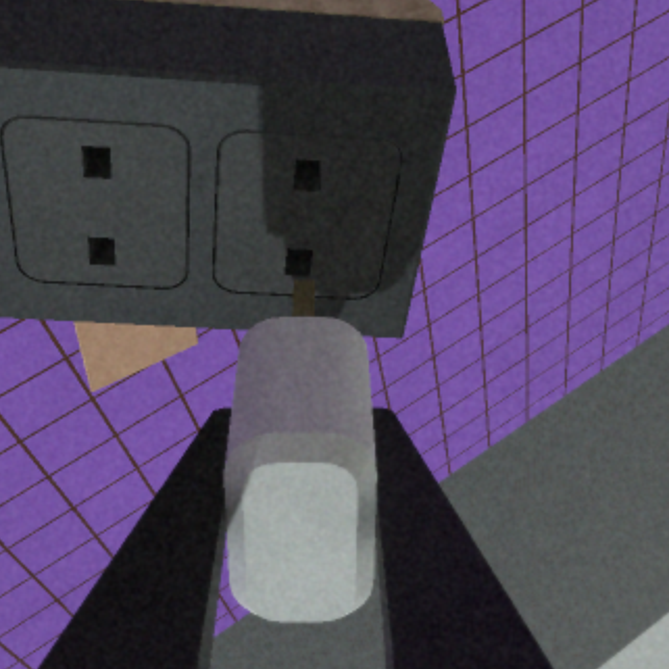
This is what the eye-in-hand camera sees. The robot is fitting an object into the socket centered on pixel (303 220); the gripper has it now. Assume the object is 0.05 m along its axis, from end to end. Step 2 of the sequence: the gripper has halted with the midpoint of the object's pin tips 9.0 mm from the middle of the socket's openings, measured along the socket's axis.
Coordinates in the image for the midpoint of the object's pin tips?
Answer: [304, 341]
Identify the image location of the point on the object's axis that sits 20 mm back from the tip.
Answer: [303, 410]
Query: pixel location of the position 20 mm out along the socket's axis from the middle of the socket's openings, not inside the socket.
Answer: [303, 300]
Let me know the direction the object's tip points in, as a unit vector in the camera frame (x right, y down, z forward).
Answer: [0.00, -0.41, 0.91]
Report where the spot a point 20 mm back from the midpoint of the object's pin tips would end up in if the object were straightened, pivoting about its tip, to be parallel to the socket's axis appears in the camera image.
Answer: [305, 429]
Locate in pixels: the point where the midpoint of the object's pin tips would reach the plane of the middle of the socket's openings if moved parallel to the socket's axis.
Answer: [304, 306]
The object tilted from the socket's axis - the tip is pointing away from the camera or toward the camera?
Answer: away
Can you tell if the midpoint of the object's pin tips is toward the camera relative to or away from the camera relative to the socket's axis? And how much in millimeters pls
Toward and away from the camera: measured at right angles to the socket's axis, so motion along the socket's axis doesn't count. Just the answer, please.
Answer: 23.2 mm away
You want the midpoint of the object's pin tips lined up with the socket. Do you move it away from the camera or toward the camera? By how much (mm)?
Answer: 23.2 mm toward
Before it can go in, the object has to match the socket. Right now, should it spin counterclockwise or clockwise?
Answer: clockwise
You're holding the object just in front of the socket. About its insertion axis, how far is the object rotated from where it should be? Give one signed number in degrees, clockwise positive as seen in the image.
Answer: -5°
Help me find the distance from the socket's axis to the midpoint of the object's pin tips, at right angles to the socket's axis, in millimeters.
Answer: 23.2
